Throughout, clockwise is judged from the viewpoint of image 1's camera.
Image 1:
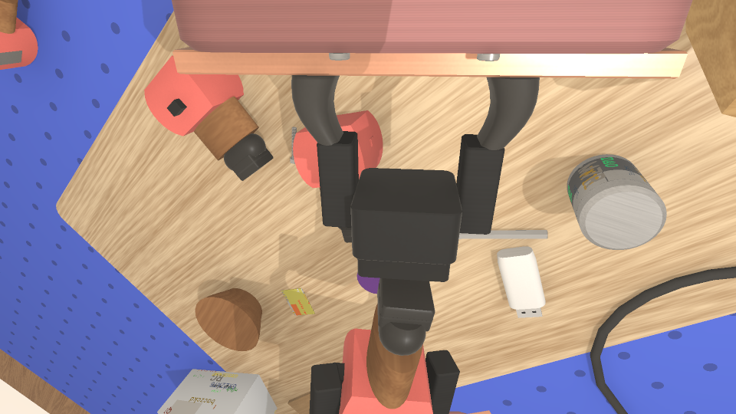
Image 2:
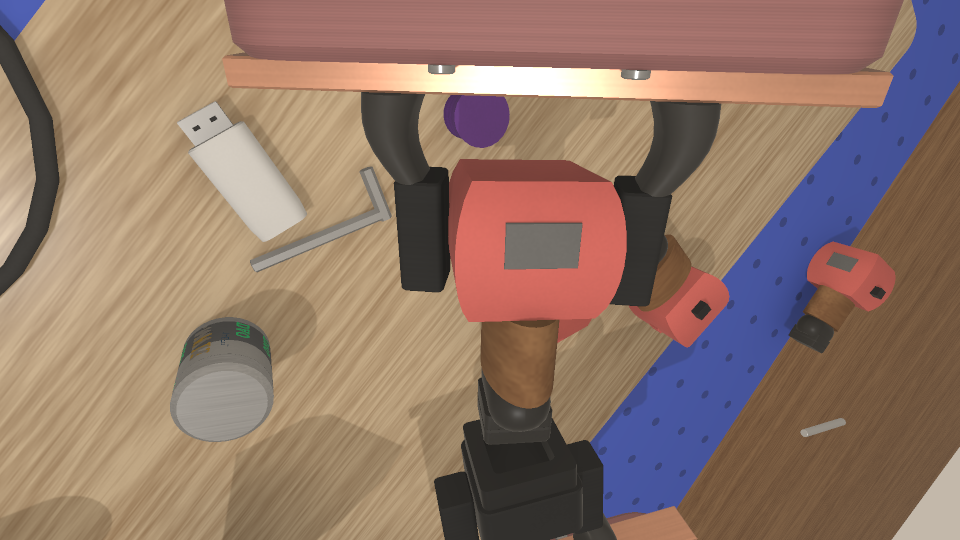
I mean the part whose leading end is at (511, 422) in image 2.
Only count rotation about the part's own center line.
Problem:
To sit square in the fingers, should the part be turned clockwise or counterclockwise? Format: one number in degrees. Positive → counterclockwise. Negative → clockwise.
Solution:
+12.9

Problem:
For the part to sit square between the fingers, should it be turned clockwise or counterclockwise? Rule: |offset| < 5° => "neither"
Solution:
Counterclockwise
